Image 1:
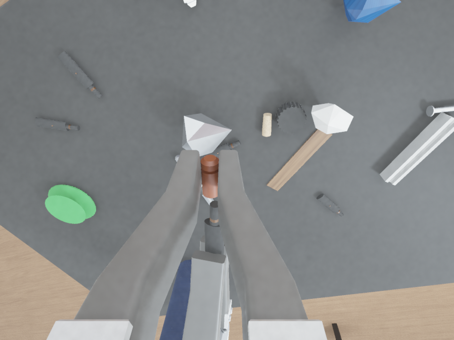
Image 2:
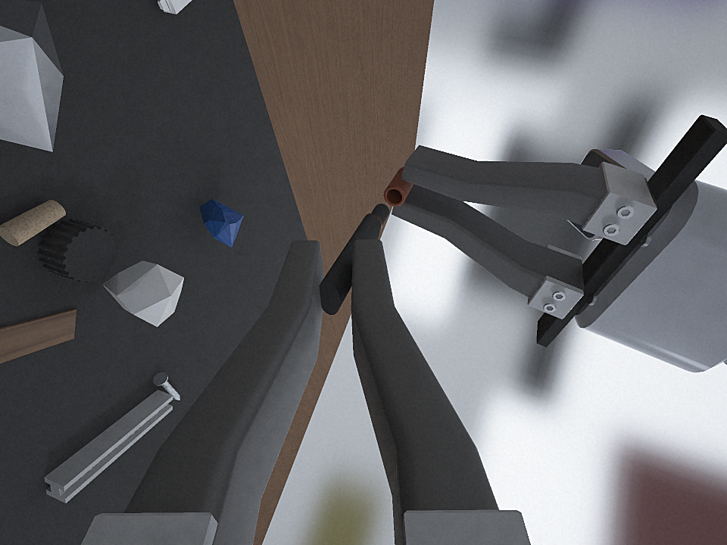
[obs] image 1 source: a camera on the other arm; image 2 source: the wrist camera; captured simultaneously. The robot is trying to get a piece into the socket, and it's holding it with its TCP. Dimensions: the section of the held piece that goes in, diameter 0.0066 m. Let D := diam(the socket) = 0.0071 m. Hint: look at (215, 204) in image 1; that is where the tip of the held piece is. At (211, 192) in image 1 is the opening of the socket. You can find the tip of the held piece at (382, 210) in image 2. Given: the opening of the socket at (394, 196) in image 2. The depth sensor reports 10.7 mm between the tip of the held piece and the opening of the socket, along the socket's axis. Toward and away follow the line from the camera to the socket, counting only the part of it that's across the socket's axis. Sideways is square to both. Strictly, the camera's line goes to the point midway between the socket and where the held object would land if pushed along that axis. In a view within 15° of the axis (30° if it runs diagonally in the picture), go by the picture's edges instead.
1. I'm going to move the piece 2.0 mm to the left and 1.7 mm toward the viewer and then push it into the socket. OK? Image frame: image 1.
Yes. It's already straight, so go ahead.
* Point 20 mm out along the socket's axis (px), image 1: (212, 216)
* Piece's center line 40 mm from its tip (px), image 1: (214, 245)
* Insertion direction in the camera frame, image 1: [0.01, -0.80, -0.59]
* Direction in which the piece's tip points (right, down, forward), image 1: [0.04, -0.81, -0.58]
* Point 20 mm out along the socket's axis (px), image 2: (380, 218)
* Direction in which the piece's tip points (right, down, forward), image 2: [0.31, -0.58, 0.75]
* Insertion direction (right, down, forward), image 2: [0.33, -0.60, 0.73]
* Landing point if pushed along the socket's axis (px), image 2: (389, 198)
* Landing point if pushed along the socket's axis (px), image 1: (214, 190)
